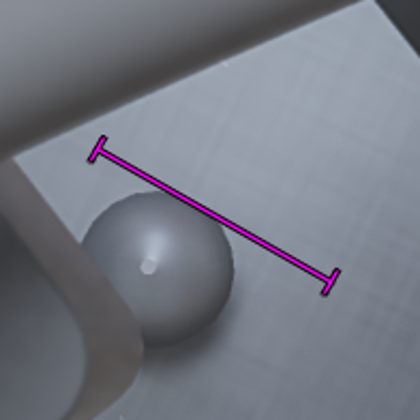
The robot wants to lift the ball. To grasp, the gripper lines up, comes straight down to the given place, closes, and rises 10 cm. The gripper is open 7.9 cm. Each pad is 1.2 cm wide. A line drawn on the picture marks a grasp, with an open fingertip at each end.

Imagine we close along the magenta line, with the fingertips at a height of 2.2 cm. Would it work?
No
